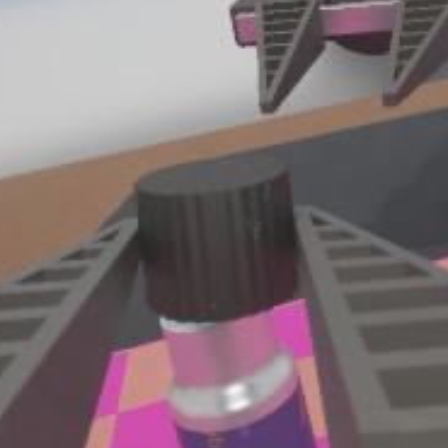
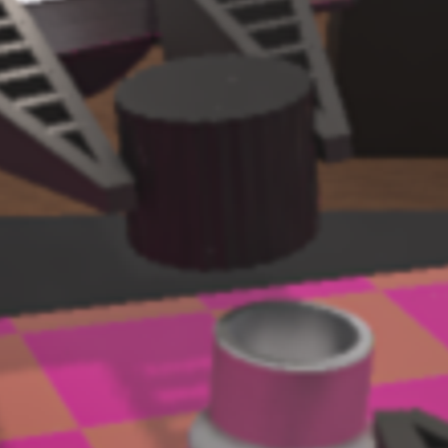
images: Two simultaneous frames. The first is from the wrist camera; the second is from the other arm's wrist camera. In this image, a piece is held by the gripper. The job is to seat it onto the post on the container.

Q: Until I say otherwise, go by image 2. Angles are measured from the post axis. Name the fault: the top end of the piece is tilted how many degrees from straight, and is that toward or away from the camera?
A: 3 degrees toward the camera
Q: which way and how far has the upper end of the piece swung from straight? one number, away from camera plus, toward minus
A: -3°
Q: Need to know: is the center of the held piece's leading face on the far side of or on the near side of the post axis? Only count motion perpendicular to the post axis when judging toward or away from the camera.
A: far side
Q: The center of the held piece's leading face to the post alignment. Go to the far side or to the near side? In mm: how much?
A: near side, 17.0 mm
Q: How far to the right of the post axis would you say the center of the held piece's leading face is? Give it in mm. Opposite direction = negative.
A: -13.1
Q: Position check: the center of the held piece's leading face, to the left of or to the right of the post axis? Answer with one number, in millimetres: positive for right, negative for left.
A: -13.1
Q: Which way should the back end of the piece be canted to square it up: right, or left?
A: It should be canted right.
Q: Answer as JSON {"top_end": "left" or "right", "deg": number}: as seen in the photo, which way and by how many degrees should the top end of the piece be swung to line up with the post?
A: {"top_end": "right", "deg": 7}
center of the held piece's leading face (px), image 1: (224, 290)
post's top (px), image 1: (212, 302)
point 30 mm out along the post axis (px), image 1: (182, 189)
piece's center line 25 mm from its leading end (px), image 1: (212, 179)
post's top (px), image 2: (294, 331)
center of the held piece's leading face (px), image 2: (224, 229)
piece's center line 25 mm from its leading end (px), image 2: (214, 93)
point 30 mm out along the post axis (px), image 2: (308, 159)
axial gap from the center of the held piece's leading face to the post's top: 10.5 mm
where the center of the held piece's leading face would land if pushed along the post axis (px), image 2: (220, 284)
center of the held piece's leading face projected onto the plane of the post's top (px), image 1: (235, 333)
